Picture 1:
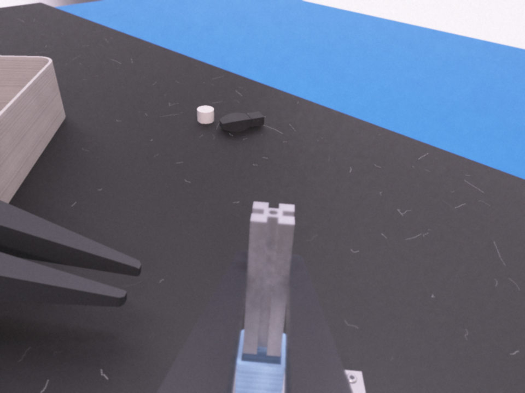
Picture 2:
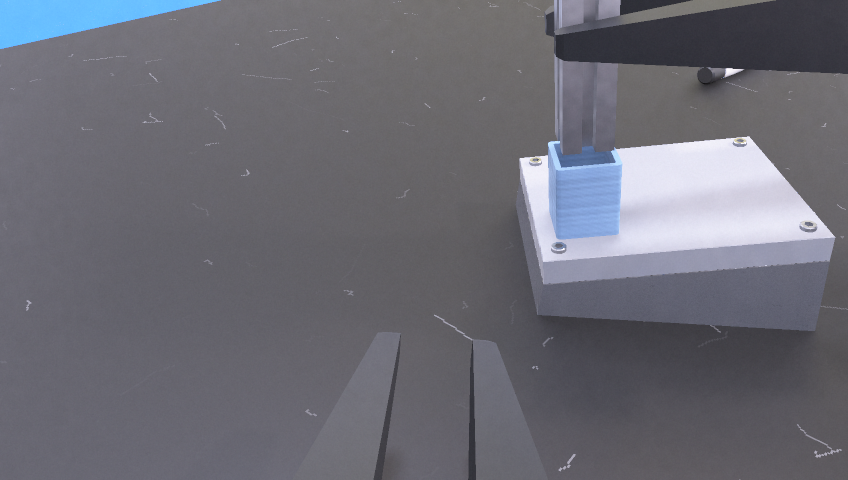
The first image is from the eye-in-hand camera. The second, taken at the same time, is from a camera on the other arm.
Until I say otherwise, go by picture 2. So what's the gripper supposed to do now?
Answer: It's lined up and straight, so guide it straight in.
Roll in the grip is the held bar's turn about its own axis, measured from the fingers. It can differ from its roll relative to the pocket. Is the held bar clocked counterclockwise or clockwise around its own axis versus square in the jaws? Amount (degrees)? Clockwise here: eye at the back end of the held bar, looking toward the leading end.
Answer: 0°
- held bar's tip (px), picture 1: (262, 341)
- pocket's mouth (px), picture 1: (262, 347)
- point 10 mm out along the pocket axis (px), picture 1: (263, 329)
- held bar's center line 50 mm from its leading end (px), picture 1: (271, 237)
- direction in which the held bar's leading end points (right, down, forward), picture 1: [-0.06, 0.90, 0.43]
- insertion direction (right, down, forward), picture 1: [-0.06, 0.90, 0.43]
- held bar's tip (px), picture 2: (583, 141)
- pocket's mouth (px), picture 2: (583, 152)
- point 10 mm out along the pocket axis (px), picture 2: (584, 122)
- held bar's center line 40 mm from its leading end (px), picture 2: (585, 8)
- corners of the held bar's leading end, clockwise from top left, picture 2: (555, 133), (604, 128), (614, 150), (562, 155)
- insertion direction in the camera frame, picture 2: [0.11, 0.83, 0.55]
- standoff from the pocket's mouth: 3.8 mm
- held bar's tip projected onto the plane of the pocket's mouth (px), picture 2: (583, 152)
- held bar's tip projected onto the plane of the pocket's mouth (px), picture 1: (262, 347)
